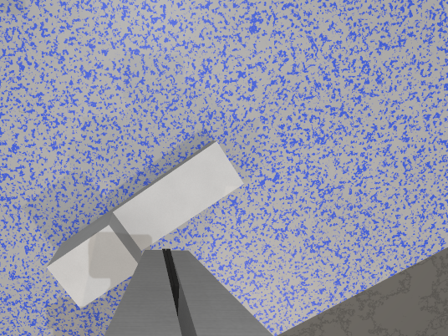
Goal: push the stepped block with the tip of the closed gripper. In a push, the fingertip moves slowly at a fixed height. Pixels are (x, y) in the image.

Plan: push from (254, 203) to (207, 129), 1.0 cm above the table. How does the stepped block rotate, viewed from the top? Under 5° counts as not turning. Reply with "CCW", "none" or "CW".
CCW

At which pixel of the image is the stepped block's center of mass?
(125, 234)
